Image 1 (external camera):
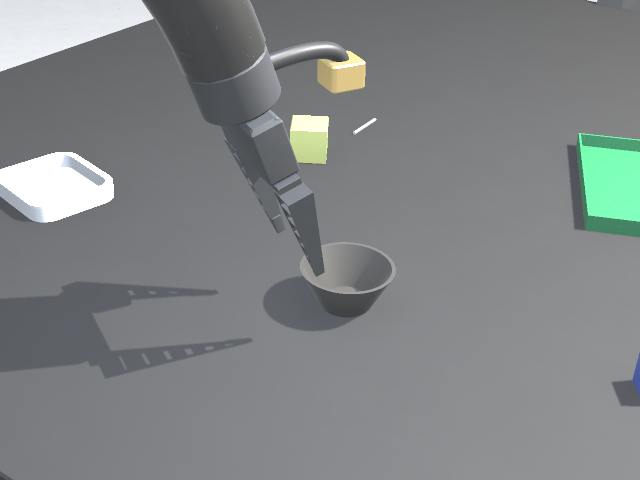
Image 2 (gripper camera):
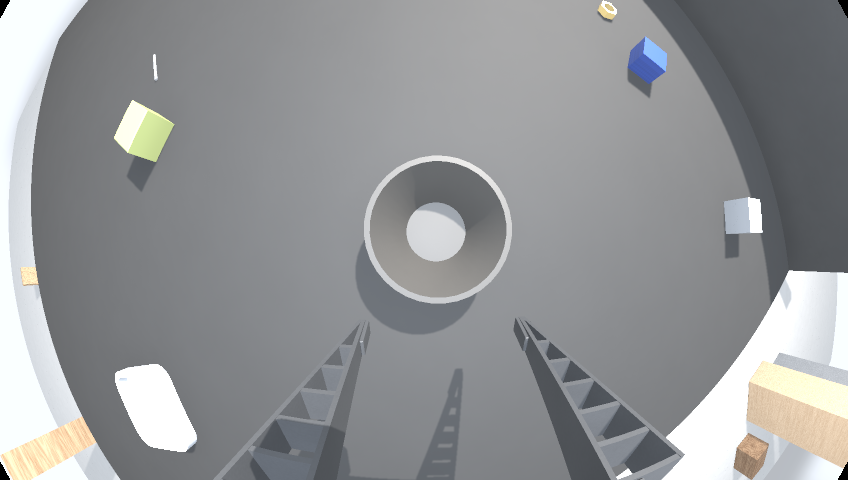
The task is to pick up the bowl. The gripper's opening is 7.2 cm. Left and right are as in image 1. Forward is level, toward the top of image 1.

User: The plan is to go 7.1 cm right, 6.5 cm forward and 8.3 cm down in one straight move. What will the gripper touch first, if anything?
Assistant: The bowl
